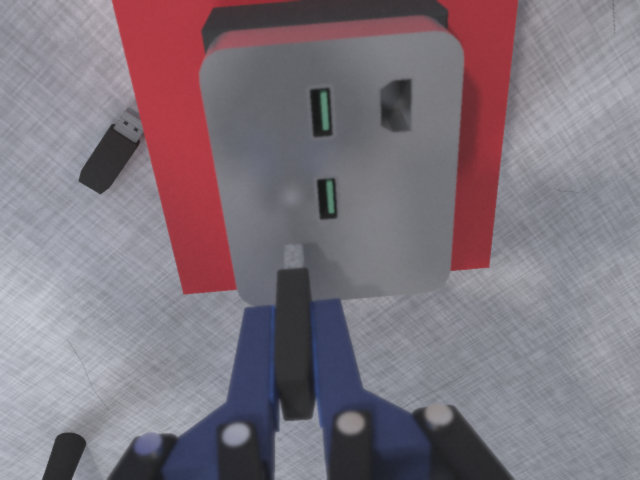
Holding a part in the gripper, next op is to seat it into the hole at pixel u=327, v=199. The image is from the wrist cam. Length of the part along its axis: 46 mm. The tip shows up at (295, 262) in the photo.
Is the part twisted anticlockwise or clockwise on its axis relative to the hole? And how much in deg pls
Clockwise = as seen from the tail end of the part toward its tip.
anticlockwise, 1 degree

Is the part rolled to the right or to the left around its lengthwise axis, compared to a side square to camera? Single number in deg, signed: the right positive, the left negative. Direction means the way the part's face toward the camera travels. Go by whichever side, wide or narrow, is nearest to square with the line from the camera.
-6

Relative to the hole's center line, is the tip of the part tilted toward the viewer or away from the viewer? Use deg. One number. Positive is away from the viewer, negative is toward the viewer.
-3

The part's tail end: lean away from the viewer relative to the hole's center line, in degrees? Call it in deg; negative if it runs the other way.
3

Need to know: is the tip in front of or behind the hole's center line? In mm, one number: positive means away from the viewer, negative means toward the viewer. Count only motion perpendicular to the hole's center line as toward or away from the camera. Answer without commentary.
12

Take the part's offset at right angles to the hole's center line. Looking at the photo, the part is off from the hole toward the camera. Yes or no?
No

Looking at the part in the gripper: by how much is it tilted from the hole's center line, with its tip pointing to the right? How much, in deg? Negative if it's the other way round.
1

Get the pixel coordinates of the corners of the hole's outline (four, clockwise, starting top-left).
(316, 179), (335, 177), (337, 218), (319, 219)

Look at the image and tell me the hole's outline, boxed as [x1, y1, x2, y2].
[316, 177, 337, 219]

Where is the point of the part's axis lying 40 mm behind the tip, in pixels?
(295, 377)

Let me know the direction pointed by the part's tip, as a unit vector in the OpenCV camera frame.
[-0.03, -0.57, 0.82]

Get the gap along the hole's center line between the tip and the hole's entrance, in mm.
11 mm

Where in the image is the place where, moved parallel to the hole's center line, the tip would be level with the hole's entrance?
(295, 240)

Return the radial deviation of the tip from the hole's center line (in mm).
16 mm
